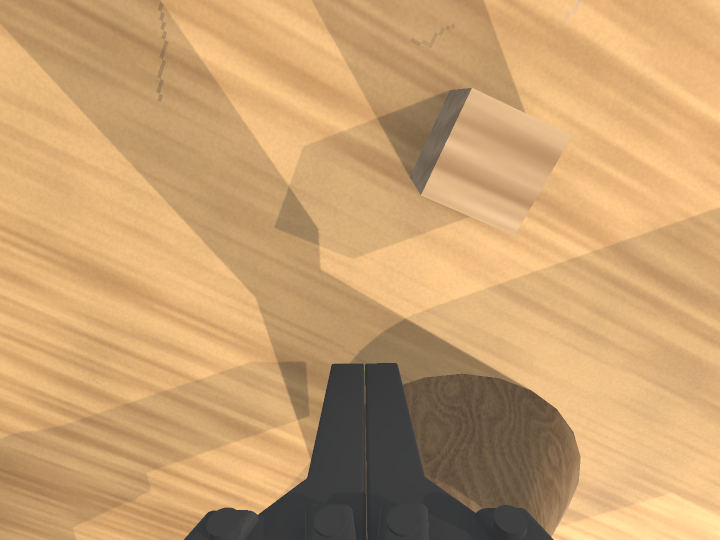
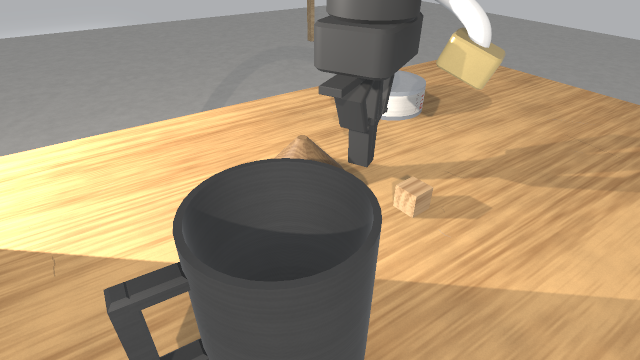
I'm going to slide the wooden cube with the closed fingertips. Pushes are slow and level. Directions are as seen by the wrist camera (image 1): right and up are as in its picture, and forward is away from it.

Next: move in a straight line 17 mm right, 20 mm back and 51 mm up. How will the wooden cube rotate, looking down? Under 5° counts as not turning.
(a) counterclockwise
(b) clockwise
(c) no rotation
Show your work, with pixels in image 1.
The push goes from [364, 395] to [450, 168].
In image 1, it goes mostly up.
The center of mass is at [480, 159]. Projected to the push's height, it's at [486, 162].
The push's line passes left of the center of mass.
Pushing up, left of the center of mass, turns it clockwise.
Answer: b

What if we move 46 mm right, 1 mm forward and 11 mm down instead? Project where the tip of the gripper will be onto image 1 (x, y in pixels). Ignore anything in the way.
[548, 438]

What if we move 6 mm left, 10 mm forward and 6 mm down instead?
[341, 408]
